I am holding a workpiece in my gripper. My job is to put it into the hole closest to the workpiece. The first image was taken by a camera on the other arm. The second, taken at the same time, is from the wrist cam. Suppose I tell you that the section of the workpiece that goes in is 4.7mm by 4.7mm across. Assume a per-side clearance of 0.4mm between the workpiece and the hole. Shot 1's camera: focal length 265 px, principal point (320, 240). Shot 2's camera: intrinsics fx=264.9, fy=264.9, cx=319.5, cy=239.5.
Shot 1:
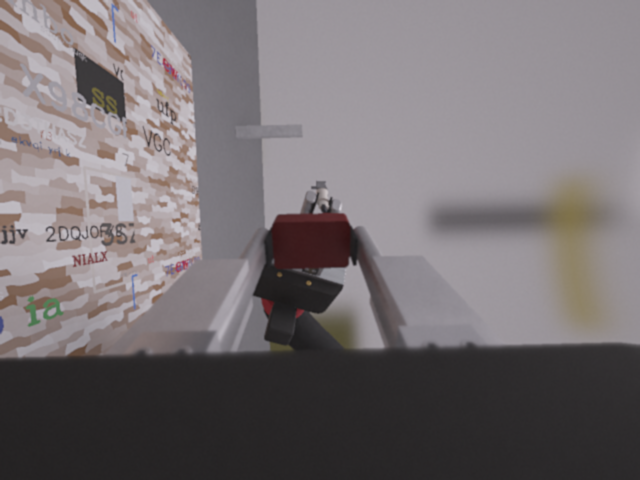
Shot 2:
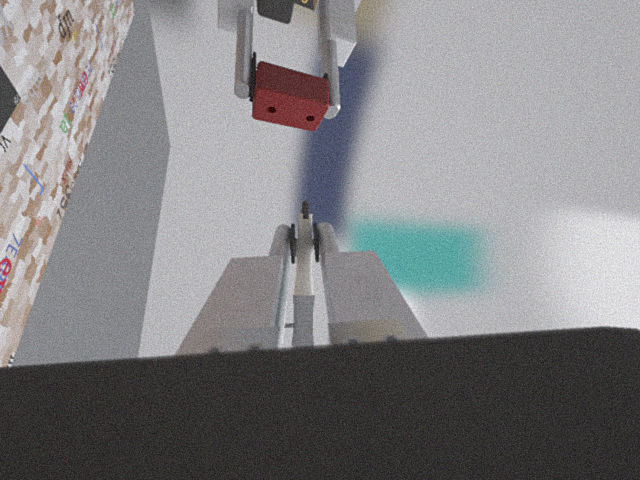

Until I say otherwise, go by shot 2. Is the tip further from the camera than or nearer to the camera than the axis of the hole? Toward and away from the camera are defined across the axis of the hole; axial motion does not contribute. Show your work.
Shot 2: tip at (305, 201), hole at (310, 118)
Shot 1: tip at (323, 211), hole at (333, 233)
Let g be the gap along the axis, d the offset away from shot 2's camera, and s the offset to the right in shot 2
s ≈ -3.5 mm
In shot 2 it looks 41.9 mm out along the axis: 0.8 g + 0.59 d + 0.01 s = 41.9
In shot 1 it looks 18.5 mm out along the axis: 0.34 g + 0.81 d - 0.48 s = 18.5
Solving: g = 53.7 mm, d = -1.8 mm
=> nearer

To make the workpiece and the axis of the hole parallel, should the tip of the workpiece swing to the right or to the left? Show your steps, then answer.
Tip at (305, 201)
50 mm back along its center line: (303, 292)
If it were straight, that would be at (306, 292)
The difference has a component of 3.3 px to the left
At about 1.9 px/mm, that's 3.3 / 1.9 = 1.7 mm
Its tail end leans asin(1.7 / 50) = 2° that way, so its tip points to the right
=> left

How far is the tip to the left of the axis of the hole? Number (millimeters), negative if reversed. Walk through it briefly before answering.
Tip at (305, 201), hole at (310, 118)
Gap along the axis ≈ 53.2 mm
Pushed straight in, it lands at (304, 116)
Its miss has a component of 5.9 px to the left
Scale that way ≈ 1.67 px/mm
Offset = 5.9 / 1.67 = 3.5 mm
=> +3.5

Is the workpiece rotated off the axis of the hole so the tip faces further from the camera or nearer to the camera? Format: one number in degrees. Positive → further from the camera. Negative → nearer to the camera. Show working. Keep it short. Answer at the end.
If it were straight, the workpiece would be seen about 70° from end-on
It's seen about 75° from end-on
Its tail end leans 75 - 70 = 5° further from the camera, so its tip points nearer to the camera
=> -5

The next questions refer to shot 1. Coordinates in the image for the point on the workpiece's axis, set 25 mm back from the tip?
(322, 200)

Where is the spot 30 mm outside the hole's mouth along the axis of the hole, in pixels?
(330, 219)

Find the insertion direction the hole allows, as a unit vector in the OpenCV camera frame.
[0.02, 0.35, -0.94]

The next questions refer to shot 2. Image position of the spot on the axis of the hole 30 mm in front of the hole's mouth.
(311, 164)

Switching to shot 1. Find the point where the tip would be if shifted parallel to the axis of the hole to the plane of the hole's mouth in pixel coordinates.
(327, 233)

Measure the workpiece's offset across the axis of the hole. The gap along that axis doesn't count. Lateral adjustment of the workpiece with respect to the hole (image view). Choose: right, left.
Right
